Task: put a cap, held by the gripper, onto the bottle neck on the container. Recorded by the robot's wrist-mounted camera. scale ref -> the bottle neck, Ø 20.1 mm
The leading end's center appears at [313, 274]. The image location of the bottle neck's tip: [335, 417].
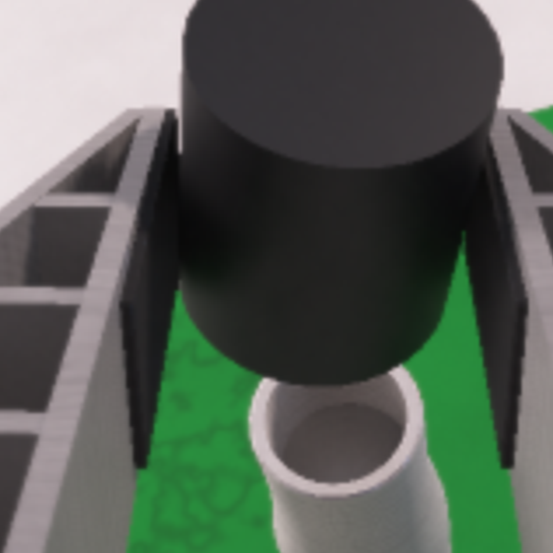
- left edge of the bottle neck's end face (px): [253, 436]

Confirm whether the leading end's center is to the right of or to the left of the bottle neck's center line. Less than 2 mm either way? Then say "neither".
neither

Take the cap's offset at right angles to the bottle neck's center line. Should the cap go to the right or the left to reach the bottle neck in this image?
The left
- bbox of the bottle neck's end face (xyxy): [252, 342, 419, 495]
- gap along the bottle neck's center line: 32 mm
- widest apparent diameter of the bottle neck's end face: 168 px
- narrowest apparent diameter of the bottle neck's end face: 152 px
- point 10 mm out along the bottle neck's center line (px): [326, 381]

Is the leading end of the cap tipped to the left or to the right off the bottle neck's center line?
left
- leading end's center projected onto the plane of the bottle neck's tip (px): [343, 405]

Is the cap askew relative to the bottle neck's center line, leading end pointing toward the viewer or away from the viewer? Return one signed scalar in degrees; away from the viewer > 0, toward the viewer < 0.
-6.4

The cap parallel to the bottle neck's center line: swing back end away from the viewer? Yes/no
no
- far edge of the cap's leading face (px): [286, 174]
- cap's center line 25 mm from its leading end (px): [338, 89]
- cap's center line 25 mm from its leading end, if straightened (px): [279, 125]

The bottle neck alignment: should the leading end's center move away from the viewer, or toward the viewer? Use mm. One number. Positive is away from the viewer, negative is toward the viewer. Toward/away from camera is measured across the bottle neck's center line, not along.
-1

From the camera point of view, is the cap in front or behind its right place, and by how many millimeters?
Behind, 1 mm
